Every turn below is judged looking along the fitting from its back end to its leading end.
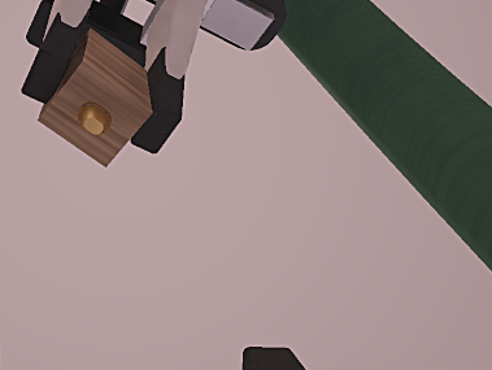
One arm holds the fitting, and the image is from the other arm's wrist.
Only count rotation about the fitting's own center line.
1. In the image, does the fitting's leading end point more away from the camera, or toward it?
Toward
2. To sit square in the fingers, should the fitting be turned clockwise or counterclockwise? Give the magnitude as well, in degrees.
Clockwise, 11°
